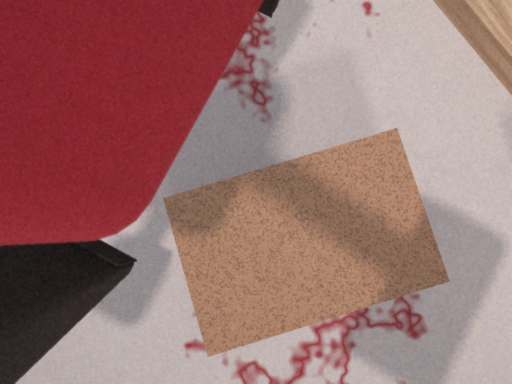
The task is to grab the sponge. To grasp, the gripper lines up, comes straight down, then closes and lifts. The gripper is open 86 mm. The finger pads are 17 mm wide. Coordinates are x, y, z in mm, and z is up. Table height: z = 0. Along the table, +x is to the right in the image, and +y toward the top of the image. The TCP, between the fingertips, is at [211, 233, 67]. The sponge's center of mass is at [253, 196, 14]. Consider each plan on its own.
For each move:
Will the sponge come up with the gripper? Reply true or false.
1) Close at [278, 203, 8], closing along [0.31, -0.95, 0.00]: true
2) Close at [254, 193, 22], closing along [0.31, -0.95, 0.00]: true
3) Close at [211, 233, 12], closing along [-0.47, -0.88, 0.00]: false
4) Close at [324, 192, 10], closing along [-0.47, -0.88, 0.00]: false
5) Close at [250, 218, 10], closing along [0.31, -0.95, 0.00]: false
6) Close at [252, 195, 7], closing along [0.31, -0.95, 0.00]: true
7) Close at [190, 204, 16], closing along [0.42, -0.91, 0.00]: false
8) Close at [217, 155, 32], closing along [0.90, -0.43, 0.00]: false
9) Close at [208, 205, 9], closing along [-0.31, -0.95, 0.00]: false
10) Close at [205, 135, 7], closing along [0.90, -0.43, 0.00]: false
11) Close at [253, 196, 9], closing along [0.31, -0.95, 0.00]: true
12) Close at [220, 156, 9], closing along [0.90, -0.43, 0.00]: false
